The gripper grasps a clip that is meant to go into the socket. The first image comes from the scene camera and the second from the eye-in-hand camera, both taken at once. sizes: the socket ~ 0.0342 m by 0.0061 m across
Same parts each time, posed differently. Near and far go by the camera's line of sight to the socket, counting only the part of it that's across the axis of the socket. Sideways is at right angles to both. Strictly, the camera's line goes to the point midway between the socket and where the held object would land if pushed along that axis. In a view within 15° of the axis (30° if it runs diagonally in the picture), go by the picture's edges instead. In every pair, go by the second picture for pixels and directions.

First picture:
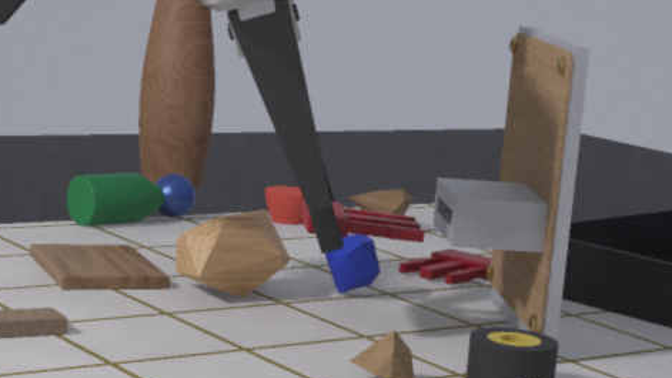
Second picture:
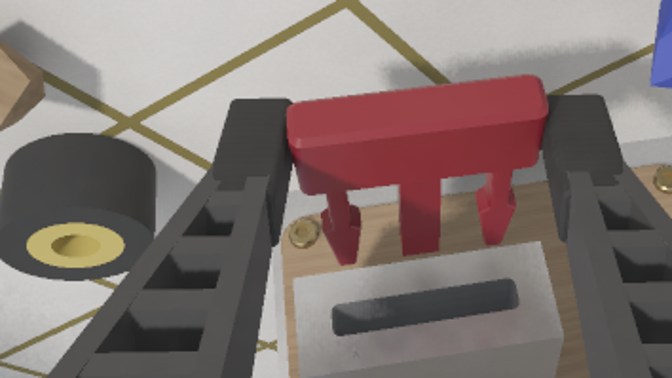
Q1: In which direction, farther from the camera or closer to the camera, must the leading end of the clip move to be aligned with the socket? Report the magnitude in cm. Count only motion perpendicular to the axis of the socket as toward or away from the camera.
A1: Closer, 0.81 cm
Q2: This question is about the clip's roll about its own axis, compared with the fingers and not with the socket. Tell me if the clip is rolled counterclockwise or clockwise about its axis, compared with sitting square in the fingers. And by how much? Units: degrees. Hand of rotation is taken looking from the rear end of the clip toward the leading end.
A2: Counterclockwise, 7°
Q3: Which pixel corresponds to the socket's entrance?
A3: (425, 306)
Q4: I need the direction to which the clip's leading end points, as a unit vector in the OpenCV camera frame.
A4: [-0.01, 0.57, 0.82]

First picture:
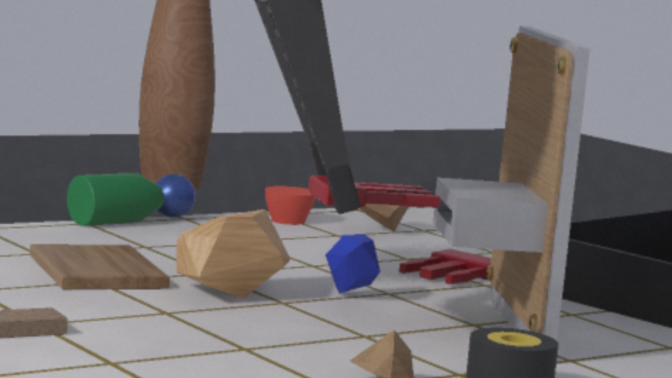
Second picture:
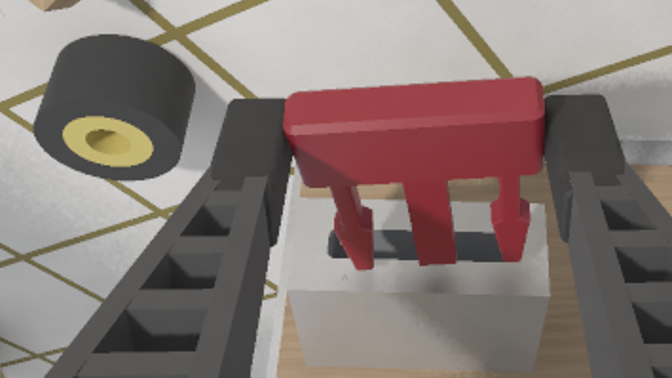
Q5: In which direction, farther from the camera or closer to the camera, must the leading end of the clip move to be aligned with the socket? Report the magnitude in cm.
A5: Farther, 0.47 cm
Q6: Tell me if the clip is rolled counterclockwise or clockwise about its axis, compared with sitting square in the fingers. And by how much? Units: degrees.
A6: 0°
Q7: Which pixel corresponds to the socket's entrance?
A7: (420, 245)
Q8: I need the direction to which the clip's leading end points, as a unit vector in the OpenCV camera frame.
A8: [0.08, 0.62, 0.78]

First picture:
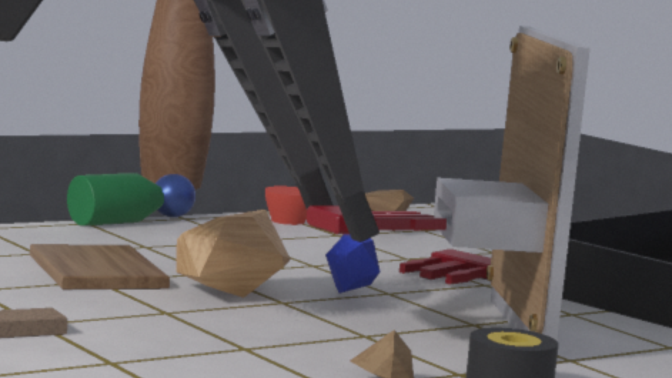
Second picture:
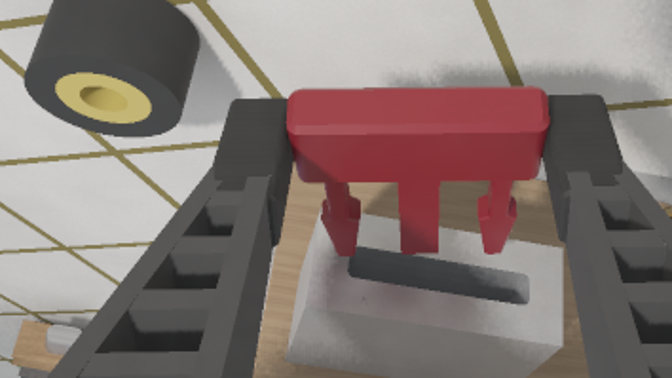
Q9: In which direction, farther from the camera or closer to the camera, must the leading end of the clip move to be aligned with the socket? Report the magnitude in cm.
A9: Closer, 0.06 cm
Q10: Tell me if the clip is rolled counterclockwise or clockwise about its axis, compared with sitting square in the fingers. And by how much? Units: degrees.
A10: 0°
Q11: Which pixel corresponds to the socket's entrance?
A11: (440, 275)
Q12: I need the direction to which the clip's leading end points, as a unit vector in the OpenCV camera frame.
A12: [-0.01, 0.57, 0.82]

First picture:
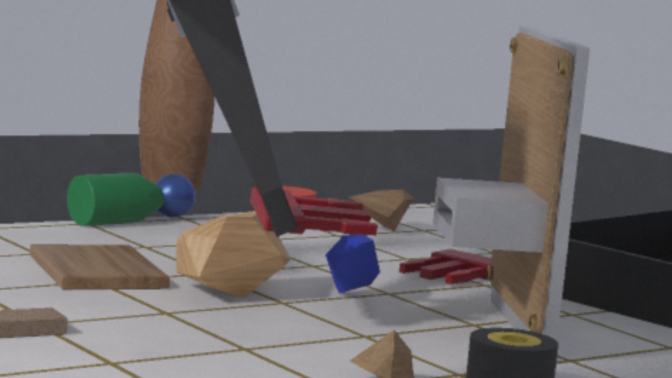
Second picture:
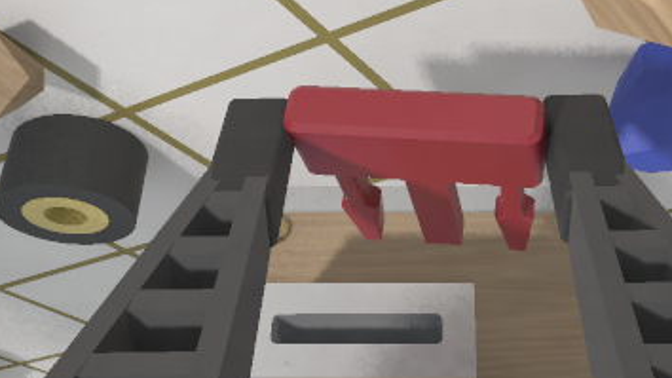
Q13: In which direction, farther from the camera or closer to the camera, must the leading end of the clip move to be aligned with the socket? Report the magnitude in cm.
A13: Closer, 0.69 cm
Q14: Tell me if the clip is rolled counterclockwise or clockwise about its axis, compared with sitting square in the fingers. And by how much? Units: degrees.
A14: Clockwise, 8°
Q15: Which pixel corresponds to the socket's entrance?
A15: (357, 328)
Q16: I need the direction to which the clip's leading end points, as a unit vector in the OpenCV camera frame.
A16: [0.12, 0.52, 0.85]

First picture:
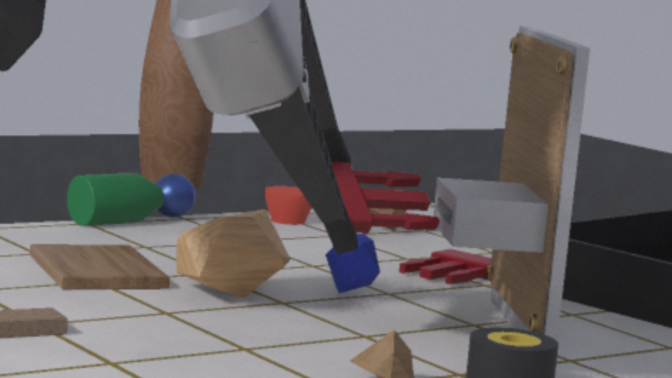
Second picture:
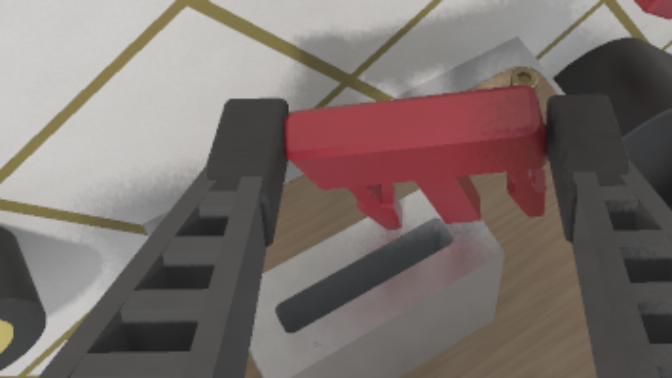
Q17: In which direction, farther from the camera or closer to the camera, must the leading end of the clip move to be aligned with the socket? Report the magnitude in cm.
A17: Closer, 1.01 cm
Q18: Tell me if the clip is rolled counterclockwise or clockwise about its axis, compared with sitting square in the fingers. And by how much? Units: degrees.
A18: Counterclockwise, 1°
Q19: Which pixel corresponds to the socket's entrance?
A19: (366, 273)
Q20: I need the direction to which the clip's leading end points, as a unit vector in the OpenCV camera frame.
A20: [0.20, 0.41, 0.89]
